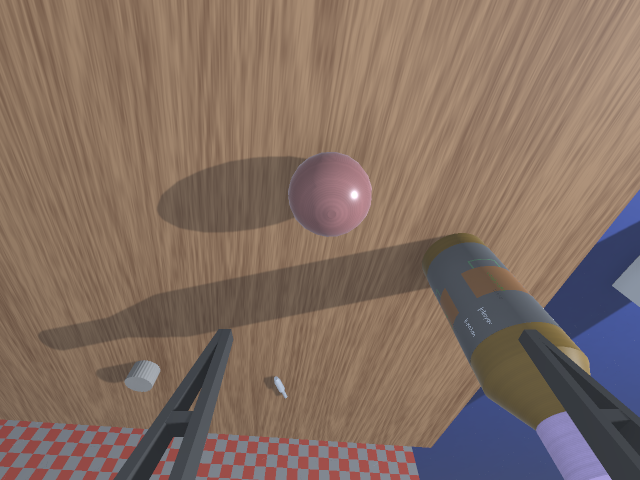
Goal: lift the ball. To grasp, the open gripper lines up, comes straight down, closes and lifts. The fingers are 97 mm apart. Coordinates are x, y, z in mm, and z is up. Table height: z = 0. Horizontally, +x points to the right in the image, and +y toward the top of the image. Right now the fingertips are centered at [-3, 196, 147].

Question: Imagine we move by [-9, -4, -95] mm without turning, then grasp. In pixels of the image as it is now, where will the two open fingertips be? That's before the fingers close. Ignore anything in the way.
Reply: [255, 213] and [412, 215]

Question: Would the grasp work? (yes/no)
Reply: no
